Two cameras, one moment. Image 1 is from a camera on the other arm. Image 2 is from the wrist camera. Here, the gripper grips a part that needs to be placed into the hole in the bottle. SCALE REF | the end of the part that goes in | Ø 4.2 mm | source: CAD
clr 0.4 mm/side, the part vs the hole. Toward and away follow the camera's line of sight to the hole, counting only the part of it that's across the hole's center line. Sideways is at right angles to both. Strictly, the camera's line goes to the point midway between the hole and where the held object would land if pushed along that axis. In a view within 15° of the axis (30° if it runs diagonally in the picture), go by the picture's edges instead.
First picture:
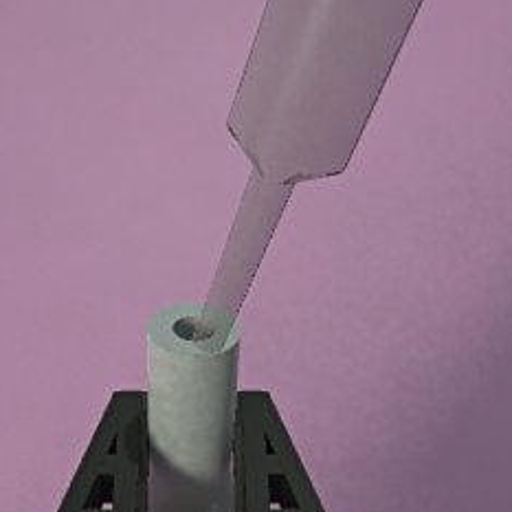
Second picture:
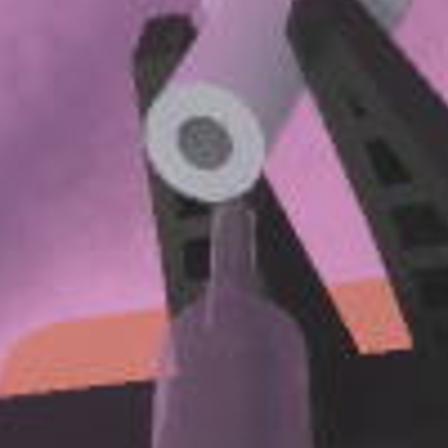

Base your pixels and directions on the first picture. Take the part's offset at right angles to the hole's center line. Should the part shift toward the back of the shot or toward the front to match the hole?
Toward the back

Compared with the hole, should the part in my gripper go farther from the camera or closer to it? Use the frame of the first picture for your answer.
It should go farther from the camera.

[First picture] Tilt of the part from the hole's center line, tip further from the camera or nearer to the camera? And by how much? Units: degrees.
Further, 2°

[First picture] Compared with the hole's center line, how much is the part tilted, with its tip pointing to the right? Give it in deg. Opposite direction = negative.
-16

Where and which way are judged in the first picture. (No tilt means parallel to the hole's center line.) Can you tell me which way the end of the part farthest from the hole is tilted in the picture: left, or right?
Right

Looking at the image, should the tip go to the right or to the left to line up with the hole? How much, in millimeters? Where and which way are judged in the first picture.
Left, 1.5 mm

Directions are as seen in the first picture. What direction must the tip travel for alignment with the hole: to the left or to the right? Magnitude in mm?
Left, 1.5 mm
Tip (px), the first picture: x=207, y=342
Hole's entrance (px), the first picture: x=194, y=328
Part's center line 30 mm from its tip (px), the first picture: x=317, y=66
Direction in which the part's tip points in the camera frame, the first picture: [-0.29, 0.69, 0.66]
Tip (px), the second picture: x=233, y=216
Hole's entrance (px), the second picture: x=204, y=143
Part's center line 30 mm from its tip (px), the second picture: x=232, y=407
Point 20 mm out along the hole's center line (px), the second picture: x=132, y=262
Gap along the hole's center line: 2.3 mm
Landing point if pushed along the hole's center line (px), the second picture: x=240, y=203
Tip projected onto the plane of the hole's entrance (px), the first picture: x=206, y=360
